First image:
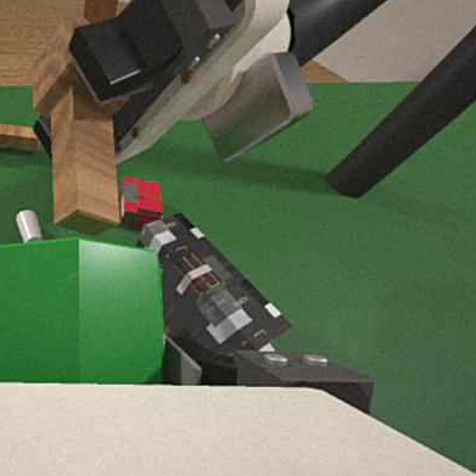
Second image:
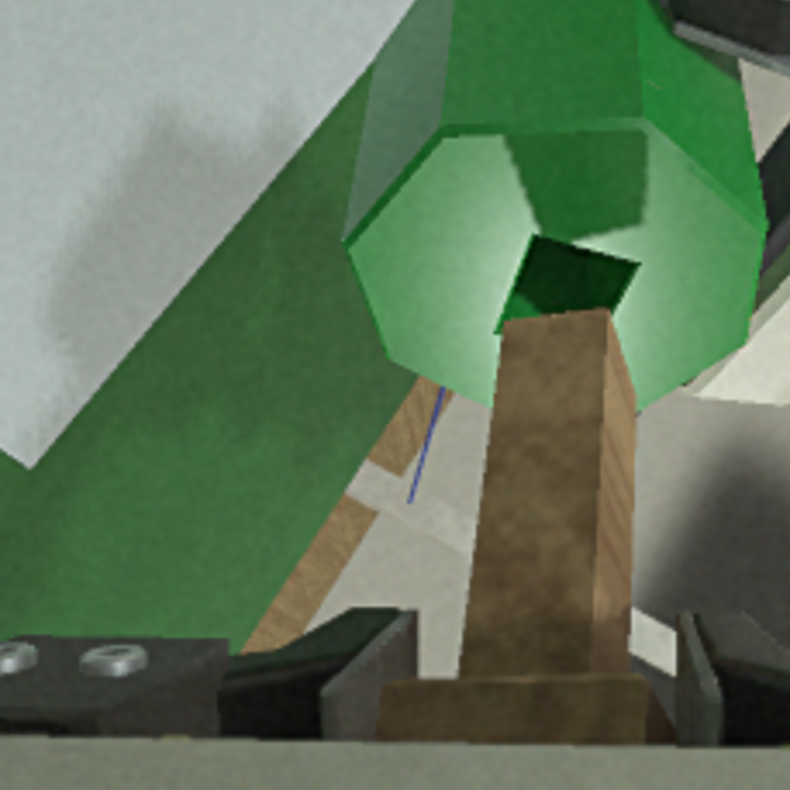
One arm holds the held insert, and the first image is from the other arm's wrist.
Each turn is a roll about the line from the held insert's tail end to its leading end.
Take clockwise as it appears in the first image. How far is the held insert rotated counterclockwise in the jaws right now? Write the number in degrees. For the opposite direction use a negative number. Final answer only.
-13
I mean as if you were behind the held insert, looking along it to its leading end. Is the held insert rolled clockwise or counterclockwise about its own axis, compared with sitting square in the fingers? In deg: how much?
Counterclockwise, 13°
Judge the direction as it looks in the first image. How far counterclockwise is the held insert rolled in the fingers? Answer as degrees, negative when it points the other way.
-13
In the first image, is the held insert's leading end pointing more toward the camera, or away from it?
Toward
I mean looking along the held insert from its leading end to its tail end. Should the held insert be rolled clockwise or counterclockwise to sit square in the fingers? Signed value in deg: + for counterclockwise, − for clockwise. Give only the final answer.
13
